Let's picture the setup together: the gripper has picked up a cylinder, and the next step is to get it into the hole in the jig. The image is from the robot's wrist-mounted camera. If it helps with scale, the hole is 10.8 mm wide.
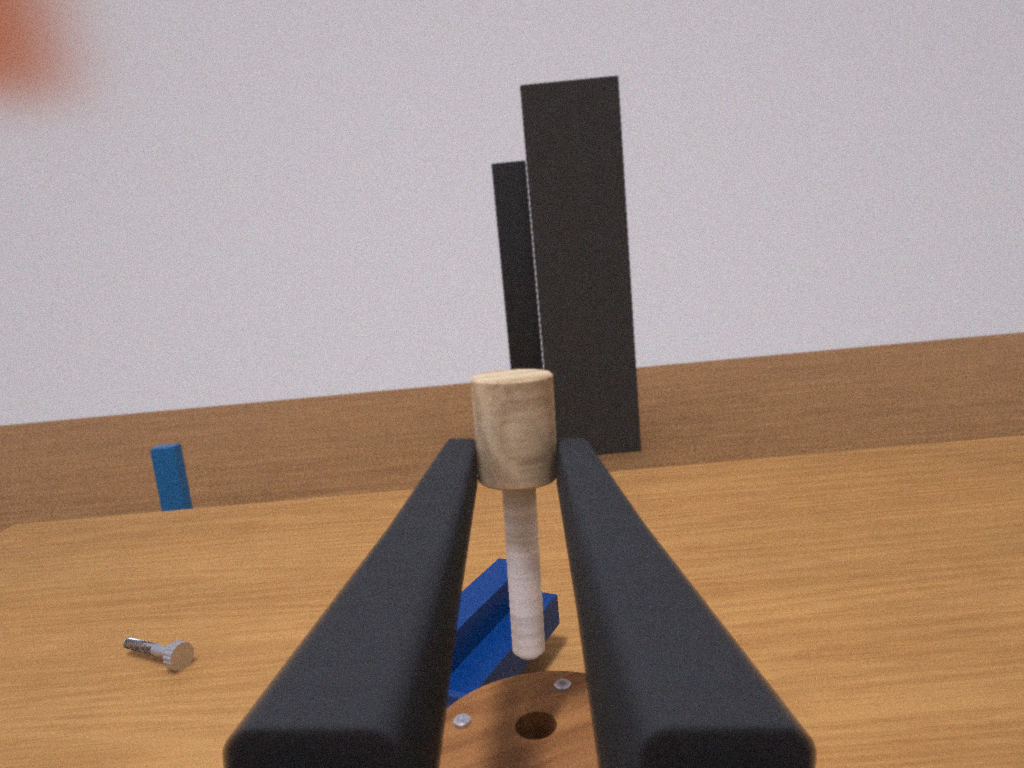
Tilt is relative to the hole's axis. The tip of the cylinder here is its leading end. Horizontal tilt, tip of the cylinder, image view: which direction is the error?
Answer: Left
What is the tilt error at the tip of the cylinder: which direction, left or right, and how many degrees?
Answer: Left, 2°
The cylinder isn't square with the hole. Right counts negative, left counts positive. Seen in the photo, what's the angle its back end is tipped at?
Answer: -2°
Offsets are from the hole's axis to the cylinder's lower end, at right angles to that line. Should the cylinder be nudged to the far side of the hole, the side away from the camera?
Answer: No
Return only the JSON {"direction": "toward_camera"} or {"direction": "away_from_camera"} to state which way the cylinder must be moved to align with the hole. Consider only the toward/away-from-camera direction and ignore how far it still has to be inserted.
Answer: {"direction": "toward_camera"}
